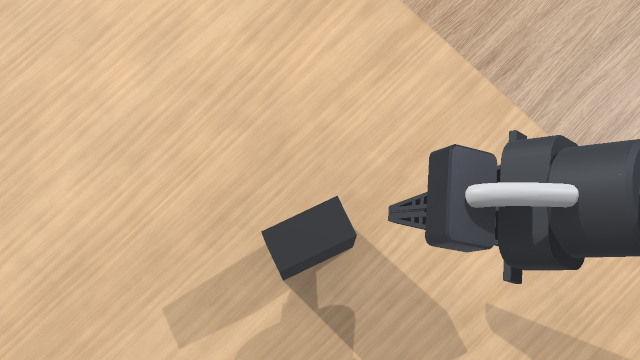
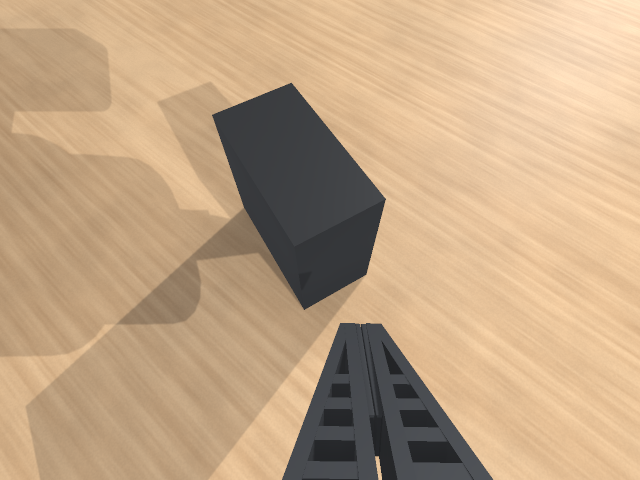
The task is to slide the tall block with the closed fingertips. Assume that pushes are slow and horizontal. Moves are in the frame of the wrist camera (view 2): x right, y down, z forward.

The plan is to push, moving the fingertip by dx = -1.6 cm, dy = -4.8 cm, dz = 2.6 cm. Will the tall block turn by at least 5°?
No

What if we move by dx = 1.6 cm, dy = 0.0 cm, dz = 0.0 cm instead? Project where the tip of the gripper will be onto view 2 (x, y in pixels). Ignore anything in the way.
[415, 339]

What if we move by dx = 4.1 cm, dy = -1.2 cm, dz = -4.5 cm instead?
[639, 337]
